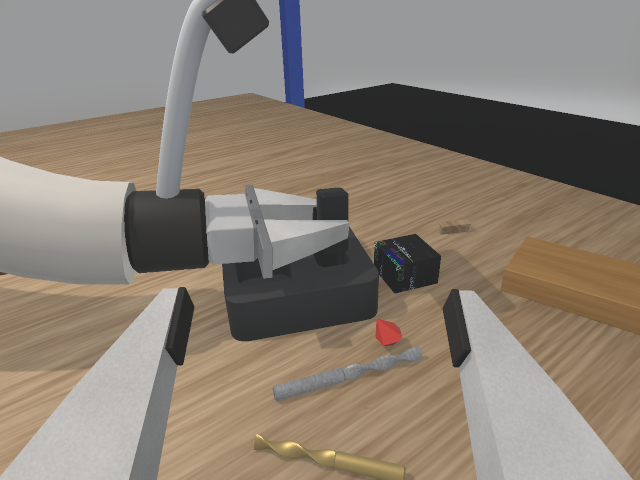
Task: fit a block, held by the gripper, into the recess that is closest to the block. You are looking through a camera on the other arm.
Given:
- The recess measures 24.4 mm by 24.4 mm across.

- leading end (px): (333, 247)
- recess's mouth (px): (331, 257)
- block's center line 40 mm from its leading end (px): (332, 196)
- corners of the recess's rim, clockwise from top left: (311, 251), (342, 246), (351, 263), (319, 268)
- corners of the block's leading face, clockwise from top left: (316, 244), (342, 240), (349, 251), (323, 254)
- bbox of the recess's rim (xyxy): [311, 246, 351, 268]
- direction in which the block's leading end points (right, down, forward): [0.03, 0.92, 0.39]
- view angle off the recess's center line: 59°
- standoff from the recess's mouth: 7.9 mm
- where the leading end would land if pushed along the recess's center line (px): (333, 256)
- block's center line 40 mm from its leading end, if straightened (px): (332, 198)
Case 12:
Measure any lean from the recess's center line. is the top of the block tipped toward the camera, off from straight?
no
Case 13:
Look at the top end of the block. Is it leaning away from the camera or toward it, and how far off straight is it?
Away from the camera, 6 degrees
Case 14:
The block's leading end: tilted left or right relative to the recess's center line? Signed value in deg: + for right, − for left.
0
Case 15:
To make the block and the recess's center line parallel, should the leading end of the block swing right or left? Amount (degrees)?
0°
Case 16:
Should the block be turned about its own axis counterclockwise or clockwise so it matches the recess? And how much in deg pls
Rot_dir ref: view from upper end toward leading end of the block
clockwise, 1°
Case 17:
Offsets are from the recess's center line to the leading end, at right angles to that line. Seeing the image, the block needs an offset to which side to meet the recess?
The left
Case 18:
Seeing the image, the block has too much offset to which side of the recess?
The right
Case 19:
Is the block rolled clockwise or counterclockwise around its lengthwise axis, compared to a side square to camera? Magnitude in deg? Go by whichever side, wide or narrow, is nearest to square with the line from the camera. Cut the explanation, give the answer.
counterclockwise, 15°
